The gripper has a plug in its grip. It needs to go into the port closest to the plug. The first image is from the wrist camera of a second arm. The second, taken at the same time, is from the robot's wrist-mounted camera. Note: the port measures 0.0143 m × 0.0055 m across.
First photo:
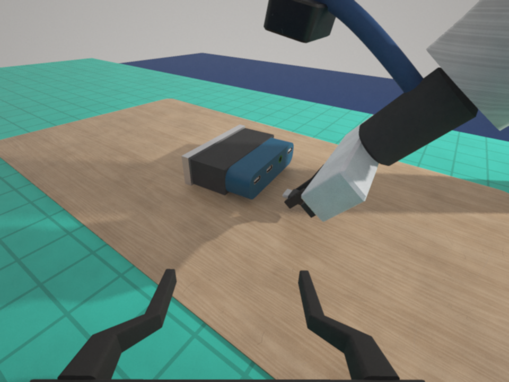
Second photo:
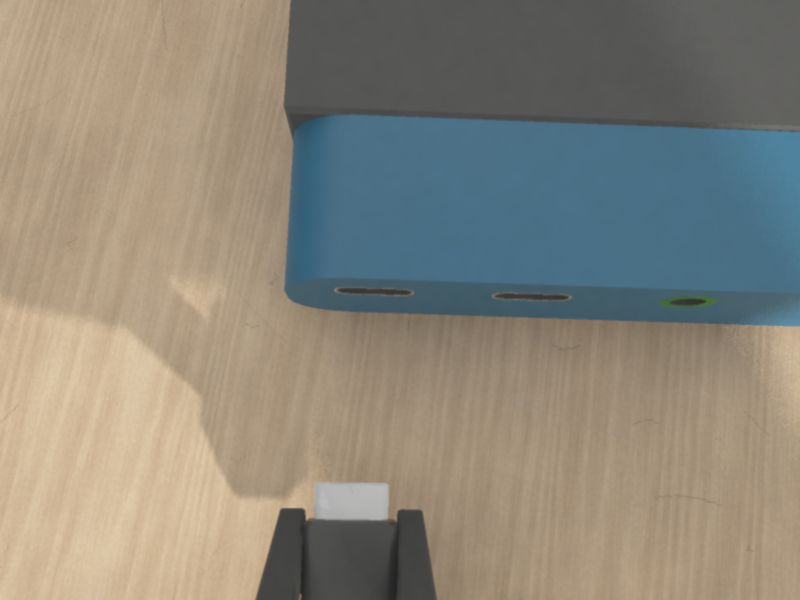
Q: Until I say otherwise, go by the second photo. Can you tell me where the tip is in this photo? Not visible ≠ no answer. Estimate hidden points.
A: (351, 483)
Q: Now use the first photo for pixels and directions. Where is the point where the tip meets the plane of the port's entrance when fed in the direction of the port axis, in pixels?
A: (255, 183)
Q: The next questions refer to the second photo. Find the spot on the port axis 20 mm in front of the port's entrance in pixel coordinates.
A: (370, 396)
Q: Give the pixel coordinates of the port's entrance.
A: (374, 291)
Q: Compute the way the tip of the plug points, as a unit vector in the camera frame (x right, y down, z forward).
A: [0.01, -0.98, 0.21]
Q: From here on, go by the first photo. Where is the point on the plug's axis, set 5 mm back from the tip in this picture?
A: (289, 194)
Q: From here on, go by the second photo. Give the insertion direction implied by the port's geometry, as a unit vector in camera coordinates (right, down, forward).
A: [0.03, -0.98, 0.21]
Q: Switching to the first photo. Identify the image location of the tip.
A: (285, 192)
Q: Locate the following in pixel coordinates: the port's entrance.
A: (257, 179)
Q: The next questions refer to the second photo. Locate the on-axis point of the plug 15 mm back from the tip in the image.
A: (349, 568)
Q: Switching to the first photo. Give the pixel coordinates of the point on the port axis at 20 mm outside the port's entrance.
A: (273, 184)
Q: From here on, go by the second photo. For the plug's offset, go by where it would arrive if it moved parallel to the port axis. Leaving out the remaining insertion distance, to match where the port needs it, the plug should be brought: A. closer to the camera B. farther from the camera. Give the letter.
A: A
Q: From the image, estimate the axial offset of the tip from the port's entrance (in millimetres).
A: 35.7 mm
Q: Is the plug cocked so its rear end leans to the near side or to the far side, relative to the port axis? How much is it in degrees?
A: 0°
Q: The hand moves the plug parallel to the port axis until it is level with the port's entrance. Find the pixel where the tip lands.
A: (359, 294)
